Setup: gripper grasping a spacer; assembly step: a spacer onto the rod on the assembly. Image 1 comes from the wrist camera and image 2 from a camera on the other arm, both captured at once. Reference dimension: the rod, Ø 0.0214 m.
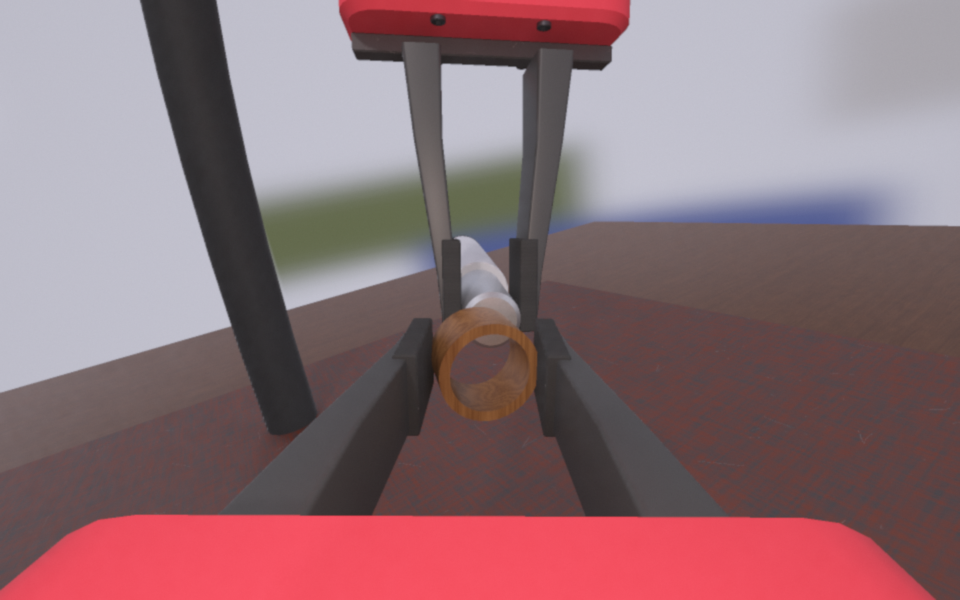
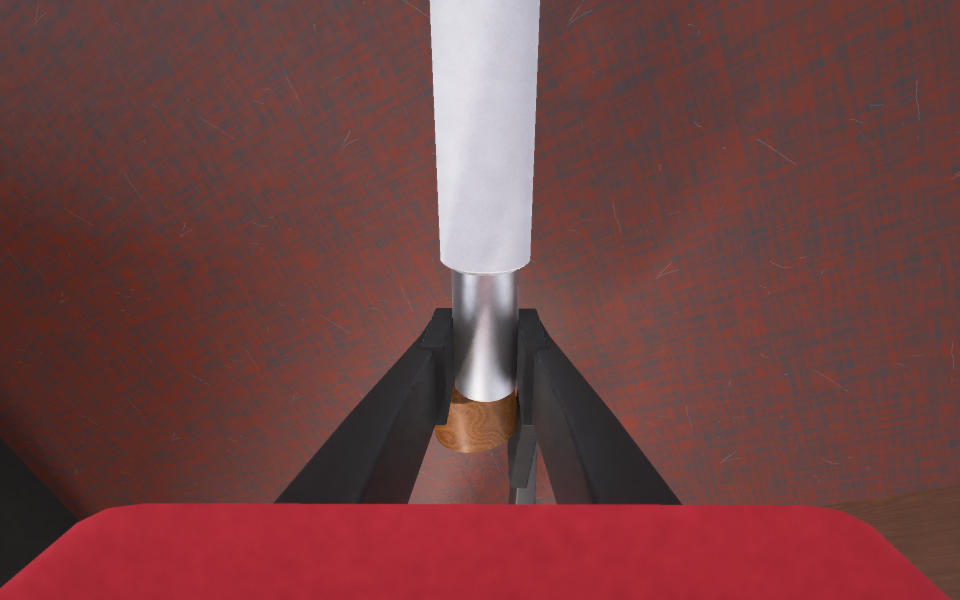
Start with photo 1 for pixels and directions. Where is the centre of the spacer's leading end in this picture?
[475, 350]

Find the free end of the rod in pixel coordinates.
[492, 321]

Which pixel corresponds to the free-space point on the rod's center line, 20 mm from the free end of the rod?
[500, 340]

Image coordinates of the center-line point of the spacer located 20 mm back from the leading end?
[489, 372]

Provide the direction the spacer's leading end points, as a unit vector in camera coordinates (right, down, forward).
[-0.26, -0.24, 0.93]

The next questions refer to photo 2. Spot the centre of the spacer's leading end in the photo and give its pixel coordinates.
[468, 377]

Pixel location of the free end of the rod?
[485, 386]

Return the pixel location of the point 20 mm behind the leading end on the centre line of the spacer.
[476, 421]

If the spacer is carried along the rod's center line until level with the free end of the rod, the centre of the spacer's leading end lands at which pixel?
[468, 371]

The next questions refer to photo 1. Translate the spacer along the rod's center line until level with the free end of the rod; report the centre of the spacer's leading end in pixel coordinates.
[474, 348]

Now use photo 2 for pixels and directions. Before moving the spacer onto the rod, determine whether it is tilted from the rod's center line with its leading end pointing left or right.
left

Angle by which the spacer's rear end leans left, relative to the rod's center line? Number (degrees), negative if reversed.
-7.7

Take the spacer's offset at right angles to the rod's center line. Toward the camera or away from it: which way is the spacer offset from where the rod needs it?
Away

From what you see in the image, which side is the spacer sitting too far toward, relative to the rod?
The left

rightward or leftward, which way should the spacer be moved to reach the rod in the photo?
rightward
